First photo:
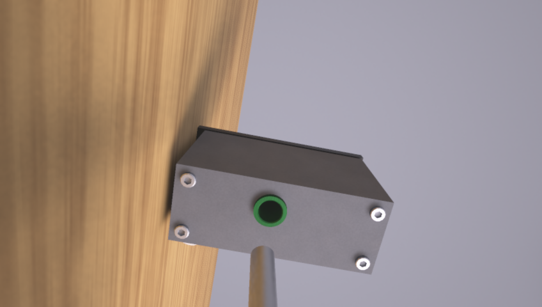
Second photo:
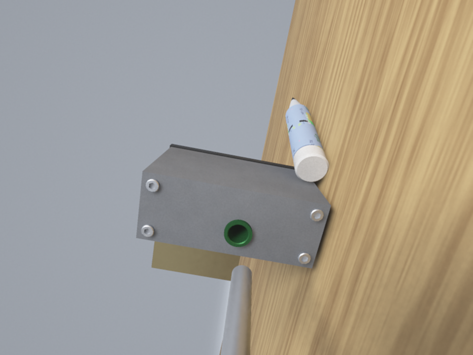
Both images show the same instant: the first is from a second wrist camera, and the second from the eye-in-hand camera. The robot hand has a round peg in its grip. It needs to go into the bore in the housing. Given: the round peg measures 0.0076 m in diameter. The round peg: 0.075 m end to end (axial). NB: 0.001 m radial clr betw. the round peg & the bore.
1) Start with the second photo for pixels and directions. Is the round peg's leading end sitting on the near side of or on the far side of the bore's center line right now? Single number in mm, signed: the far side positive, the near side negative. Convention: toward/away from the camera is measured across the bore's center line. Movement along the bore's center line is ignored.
0.1
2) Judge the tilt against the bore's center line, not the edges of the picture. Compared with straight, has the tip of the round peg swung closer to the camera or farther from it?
farther
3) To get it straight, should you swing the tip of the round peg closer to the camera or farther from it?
closer
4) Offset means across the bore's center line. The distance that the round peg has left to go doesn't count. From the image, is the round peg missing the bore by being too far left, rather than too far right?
No
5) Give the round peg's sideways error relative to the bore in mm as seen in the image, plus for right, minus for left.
+1.8 mm
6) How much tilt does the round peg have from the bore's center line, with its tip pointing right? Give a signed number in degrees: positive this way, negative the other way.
2.7
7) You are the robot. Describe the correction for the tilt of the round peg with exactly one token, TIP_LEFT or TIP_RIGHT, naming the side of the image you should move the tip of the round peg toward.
TIP_LEFT
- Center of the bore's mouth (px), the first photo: (270, 211)
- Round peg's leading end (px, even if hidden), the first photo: (262, 254)
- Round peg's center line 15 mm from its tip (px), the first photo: (262, 287)
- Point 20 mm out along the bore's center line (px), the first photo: (269, 238)
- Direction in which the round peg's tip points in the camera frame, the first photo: [-0.03, -0.32, 0.95]
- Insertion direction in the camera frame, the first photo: [0.02, -0.29, 0.96]
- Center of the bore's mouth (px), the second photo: (238, 234)
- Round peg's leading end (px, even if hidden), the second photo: (242, 273)
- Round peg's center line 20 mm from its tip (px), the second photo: (239, 310)
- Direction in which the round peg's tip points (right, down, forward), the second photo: [0.06, -0.26, 0.96]
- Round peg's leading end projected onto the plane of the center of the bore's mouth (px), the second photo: (242, 234)
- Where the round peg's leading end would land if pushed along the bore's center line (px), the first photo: (265, 211)
